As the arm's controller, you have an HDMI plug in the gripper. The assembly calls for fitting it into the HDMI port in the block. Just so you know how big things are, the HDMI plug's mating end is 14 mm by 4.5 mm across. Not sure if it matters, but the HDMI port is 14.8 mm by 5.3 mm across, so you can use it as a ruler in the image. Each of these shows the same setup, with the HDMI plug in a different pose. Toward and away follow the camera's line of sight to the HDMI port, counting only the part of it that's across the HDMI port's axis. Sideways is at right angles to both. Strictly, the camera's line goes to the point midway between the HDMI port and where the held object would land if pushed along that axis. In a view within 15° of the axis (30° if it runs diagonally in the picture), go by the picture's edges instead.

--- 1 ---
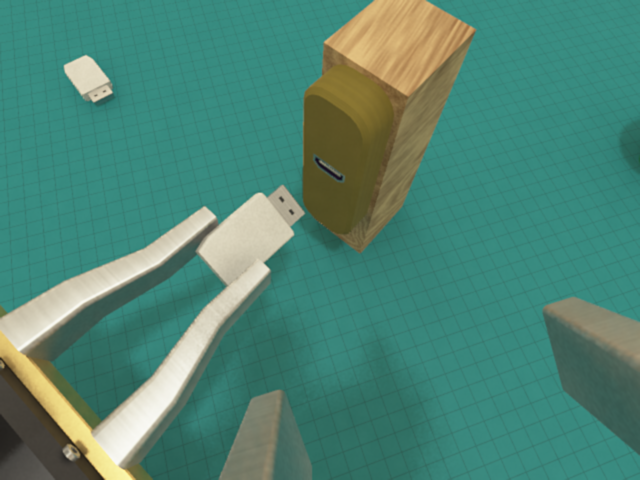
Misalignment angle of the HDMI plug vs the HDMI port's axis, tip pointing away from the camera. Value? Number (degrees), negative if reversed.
-1
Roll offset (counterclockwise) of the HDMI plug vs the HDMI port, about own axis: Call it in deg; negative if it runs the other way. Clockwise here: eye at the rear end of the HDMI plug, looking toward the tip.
-33
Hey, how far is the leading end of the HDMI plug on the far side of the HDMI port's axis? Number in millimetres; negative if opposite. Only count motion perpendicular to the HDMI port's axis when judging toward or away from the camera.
-4.5
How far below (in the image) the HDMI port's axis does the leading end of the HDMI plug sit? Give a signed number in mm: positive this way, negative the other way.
-1.7
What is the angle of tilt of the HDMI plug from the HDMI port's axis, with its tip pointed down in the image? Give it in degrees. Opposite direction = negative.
3
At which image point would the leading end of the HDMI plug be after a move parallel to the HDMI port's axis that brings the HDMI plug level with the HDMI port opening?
(329, 163)
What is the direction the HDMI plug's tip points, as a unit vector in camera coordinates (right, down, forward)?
[0.68, -0.65, 0.33]

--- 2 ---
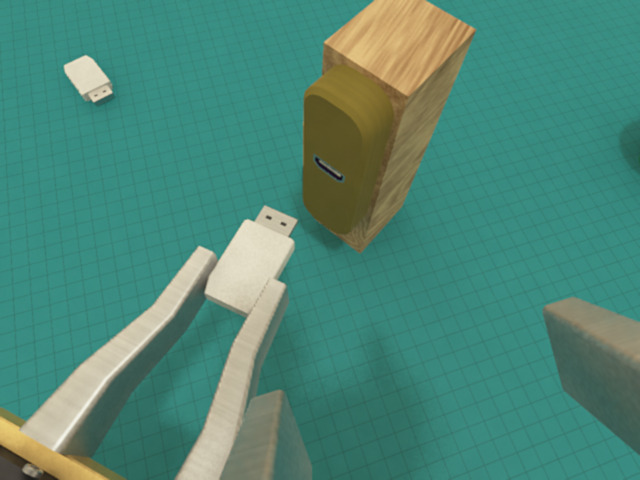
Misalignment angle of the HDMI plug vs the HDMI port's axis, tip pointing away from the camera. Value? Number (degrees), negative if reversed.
8
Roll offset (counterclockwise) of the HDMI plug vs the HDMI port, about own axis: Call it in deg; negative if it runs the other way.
0
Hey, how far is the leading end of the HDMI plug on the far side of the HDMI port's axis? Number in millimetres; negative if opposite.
-4.6
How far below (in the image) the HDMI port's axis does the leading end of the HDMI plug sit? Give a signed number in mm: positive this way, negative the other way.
-0.3
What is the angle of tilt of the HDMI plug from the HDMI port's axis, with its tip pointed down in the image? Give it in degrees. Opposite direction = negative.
-13
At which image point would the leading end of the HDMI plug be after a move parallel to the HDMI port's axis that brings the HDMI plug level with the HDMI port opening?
(331, 165)
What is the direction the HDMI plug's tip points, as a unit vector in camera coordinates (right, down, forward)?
[0.42, -0.79, 0.44]

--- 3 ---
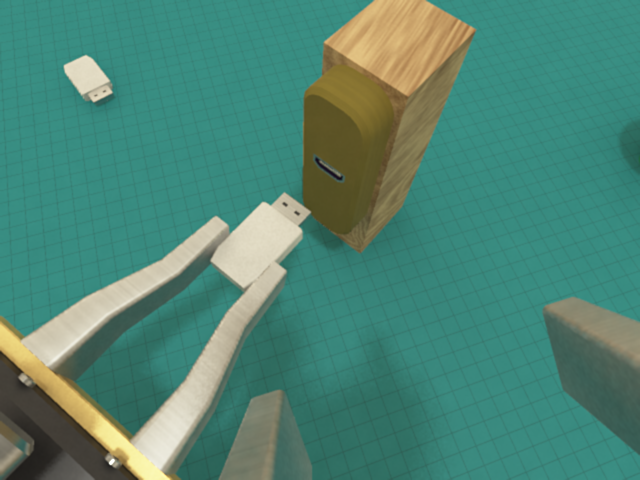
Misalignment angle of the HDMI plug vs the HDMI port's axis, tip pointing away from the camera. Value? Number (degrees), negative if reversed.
1
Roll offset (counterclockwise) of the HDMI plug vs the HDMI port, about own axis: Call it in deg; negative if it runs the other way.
0
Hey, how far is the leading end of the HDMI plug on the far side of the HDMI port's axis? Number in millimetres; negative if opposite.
1.9
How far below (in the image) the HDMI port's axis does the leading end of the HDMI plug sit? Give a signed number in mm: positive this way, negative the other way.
1.3
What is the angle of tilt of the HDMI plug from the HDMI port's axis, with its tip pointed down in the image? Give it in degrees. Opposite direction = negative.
-1
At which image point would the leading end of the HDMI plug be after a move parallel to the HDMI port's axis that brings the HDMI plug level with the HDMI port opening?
(329, 173)
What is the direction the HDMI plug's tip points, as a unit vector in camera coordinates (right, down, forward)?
[0.63, -0.69, 0.36]

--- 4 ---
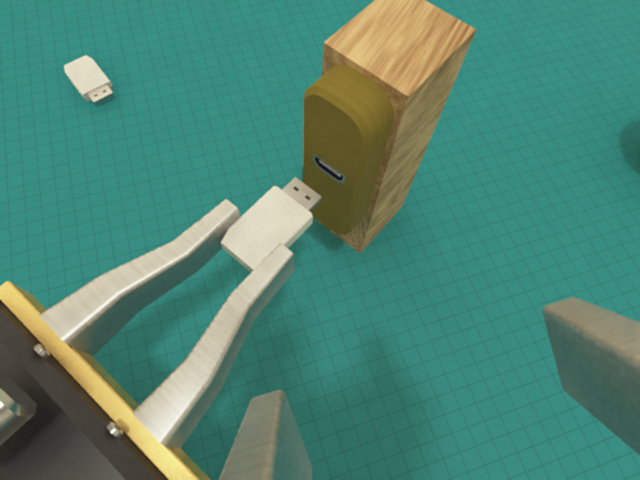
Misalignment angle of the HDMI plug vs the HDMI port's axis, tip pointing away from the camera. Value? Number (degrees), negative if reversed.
0
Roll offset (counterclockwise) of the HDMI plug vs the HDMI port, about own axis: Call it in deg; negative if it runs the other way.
0
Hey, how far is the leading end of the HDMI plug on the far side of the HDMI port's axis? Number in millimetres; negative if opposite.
0.0
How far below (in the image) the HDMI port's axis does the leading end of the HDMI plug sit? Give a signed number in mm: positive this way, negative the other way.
0.0
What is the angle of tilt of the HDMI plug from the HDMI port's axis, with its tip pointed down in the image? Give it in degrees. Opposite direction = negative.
0
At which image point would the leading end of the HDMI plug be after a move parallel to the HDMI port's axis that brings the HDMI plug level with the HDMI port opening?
(328, 169)
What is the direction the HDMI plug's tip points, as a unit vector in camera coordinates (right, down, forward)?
[0.65, -0.68, 0.35]

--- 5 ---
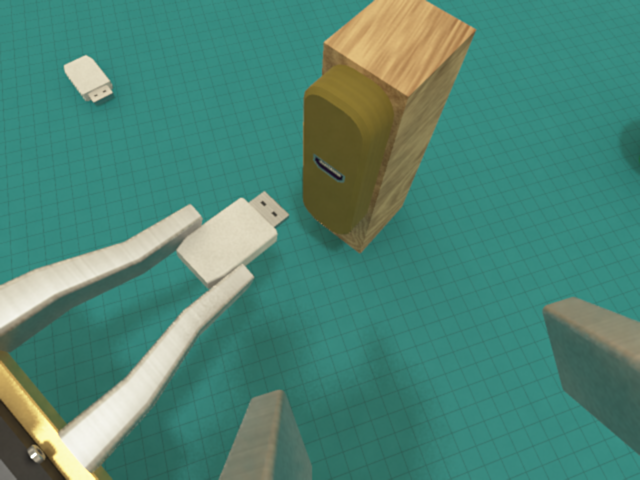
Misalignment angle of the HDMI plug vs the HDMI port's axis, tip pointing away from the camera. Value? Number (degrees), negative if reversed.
4
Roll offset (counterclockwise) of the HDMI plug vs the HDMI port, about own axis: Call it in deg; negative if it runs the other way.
-3
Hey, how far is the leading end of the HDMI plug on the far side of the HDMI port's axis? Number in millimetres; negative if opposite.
-1.4
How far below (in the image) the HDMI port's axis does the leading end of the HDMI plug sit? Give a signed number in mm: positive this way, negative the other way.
-4.2
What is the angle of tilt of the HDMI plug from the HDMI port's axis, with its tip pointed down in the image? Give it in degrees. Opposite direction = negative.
6
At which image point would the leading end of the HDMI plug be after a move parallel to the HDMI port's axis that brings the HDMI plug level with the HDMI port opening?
(322, 161)
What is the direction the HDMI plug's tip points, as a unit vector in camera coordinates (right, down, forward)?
[0.69, -0.59, 0.42]

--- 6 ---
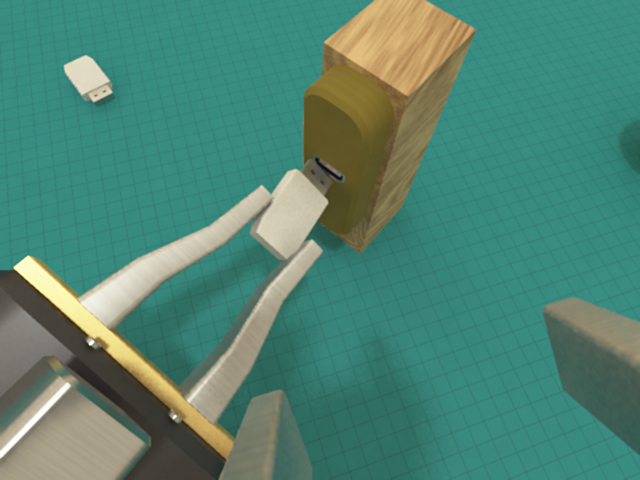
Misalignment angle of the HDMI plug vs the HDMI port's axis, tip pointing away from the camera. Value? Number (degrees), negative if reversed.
4
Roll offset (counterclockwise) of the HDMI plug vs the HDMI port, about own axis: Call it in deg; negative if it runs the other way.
-40
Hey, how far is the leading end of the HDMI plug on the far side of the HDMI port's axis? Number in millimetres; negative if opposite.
4.2
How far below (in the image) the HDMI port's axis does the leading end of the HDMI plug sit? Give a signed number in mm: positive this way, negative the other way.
-2.3
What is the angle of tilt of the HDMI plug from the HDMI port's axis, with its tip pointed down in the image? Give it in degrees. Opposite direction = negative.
-10
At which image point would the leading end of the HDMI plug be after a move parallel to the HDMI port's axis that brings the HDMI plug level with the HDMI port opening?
(321, 168)
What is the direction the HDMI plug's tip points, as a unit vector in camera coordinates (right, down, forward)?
[0.49, -0.78, 0.39]

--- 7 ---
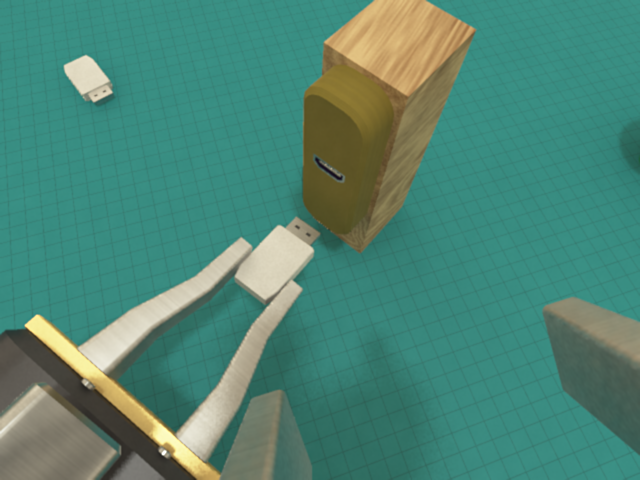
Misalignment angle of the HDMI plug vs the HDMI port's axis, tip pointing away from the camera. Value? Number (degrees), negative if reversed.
5
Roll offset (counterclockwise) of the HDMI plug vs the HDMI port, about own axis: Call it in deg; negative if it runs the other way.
1
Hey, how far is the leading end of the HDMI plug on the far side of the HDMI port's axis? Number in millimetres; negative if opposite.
26.9
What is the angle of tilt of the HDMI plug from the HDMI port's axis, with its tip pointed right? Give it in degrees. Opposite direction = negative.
-1
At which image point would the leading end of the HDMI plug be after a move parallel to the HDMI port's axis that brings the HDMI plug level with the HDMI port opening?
(328, 206)
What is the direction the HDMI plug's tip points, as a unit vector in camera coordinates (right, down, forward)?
[0.60, -0.68, 0.43]
